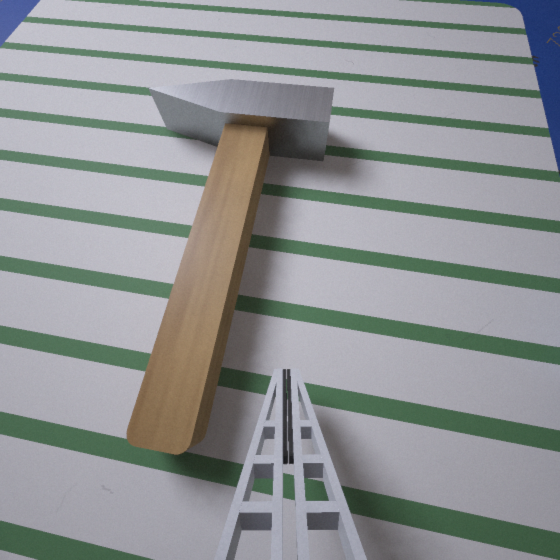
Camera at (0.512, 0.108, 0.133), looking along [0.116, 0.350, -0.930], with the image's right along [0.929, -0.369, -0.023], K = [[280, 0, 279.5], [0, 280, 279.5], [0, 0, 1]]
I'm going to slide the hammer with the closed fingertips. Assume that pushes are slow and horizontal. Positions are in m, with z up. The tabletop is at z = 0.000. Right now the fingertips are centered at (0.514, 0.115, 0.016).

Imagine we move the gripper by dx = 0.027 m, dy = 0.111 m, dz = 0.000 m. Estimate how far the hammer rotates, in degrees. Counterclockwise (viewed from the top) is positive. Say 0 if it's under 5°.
-11

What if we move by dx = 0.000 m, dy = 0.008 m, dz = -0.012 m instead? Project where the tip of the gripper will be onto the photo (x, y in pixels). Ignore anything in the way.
(279, 356)
